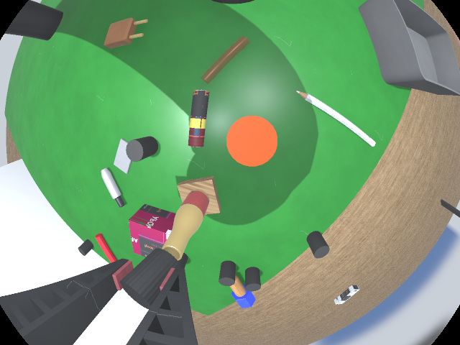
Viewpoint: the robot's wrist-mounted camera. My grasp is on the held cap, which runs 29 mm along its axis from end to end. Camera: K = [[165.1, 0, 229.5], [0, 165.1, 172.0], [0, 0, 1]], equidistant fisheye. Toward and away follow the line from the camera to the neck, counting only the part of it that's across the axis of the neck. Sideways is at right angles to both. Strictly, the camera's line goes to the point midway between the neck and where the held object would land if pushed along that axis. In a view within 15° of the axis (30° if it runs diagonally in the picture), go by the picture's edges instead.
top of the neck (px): [171, 253]
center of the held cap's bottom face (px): [166, 261]
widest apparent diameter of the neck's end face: 22 px
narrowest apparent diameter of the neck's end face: 13 px
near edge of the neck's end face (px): [174, 247]
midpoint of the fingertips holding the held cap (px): [152, 271]
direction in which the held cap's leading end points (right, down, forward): [0.31, -0.26, 0.92]
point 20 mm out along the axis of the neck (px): [159, 278]
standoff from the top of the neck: 7 mm
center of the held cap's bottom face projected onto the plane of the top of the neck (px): [170, 253]
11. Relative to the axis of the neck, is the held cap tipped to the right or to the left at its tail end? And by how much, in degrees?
left, 13 deg
